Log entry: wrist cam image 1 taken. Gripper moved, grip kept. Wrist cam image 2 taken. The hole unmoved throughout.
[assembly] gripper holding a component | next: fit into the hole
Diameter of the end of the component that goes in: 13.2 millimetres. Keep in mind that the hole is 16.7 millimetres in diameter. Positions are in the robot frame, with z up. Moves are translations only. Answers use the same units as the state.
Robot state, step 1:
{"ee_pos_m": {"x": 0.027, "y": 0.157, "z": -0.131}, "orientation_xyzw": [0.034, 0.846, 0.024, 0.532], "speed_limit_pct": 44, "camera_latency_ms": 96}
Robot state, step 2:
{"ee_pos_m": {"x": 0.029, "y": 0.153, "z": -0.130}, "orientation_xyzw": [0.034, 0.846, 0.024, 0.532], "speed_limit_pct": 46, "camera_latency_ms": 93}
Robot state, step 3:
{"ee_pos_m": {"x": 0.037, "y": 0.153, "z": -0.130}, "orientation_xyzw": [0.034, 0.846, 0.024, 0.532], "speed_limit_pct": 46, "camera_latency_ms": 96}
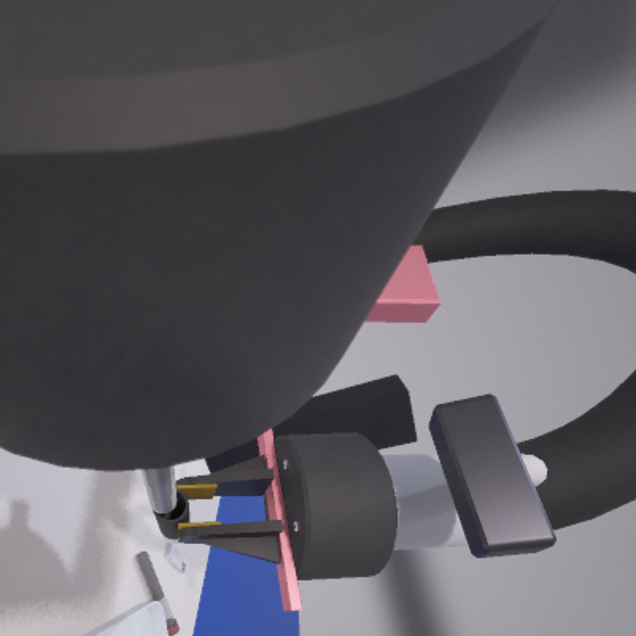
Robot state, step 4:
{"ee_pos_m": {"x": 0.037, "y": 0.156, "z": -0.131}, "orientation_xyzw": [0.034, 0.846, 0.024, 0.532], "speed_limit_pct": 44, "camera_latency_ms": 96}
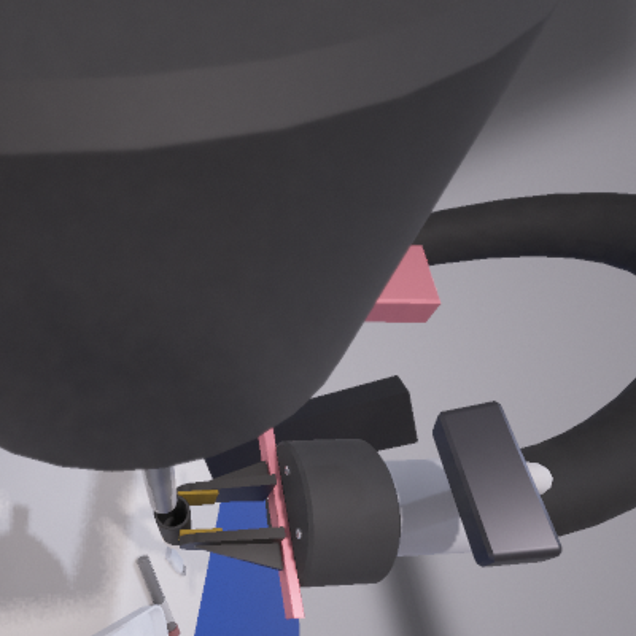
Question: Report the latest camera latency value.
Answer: 96 ms
